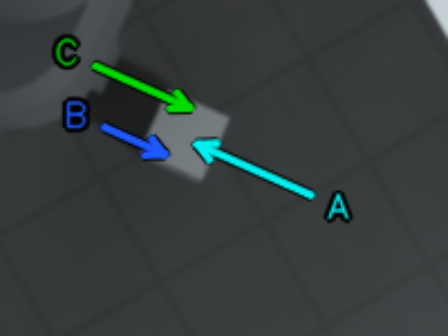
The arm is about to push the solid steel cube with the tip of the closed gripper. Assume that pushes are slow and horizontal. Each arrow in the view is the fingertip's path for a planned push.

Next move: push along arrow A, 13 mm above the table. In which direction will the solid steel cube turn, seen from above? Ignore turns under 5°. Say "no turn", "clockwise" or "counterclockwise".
no turn
